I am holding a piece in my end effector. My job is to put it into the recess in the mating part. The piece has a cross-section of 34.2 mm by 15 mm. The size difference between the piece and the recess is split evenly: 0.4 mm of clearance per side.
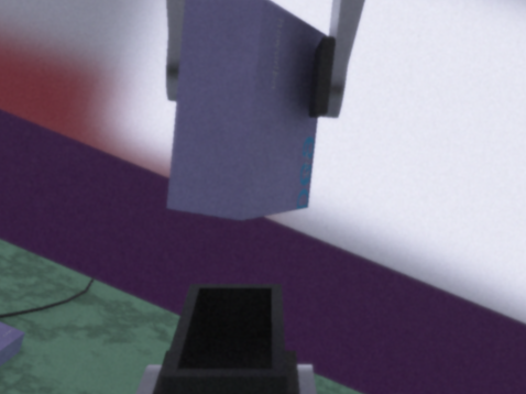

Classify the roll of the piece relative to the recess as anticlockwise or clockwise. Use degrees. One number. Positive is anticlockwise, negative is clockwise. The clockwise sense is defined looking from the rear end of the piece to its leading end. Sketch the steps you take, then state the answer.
Across its leading end, its midline runs from (211, 203) to (279, 213)
Matched to the recess, that would run from (207, 204) to (282, 212)
So it's rolled about 24° clockwise
Final answer: -24

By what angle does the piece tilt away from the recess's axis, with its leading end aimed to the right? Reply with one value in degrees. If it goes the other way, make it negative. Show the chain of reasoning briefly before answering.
Leading end at (244, 208)
30 mm back along its center line: (259, 57)
If it were straight, that would be at (243, 55)
The difference has a component of 17.2 px to the right
At about 5.19 px/mm, that's 17.2 / 5.19 = 3.3 mm
Its rear end leans asin(3.3 / 30) = 6° that way, so its leading end points to the left
Final answer: -6

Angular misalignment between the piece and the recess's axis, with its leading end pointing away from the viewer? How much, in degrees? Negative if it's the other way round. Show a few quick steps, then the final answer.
If it were straight, the piece would be seen about 75° from end-on
It's seen about 83° from end-on
Its rear end leans 83 - 75 = 8° away from the viewer, so its leading end points toward the viewer
Final answer: -8

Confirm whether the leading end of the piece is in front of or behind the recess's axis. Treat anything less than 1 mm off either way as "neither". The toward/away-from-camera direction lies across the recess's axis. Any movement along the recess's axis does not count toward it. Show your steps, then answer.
Leading end at (244, 208), recess at (230, 322)
Gap along the axis ≈ 19.9 mm
Pushed straight in, it lands at (245, 300)
Its miss has a component of 22.0 px away from the viewer
Scale that way ≈ 2.1 px/mm
Offset = 22.0 / 2.1 = 10.5 mm
Final answer: Behind

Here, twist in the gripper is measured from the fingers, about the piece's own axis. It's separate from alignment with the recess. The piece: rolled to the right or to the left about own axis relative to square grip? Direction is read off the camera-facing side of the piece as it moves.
Left

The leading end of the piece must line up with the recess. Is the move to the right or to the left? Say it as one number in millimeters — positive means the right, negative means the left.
-3.0

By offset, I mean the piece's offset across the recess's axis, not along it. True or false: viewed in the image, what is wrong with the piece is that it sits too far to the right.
True

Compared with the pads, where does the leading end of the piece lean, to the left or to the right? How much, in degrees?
0°

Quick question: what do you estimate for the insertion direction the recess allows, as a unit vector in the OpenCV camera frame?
[0.00, 0.97, 0.25]

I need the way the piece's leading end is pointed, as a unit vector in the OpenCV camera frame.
[-0.10, 0.99, 0.10]

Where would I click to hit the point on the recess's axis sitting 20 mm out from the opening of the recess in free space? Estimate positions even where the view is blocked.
(229, 222)

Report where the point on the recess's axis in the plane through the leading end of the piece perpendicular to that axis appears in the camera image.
(229, 223)
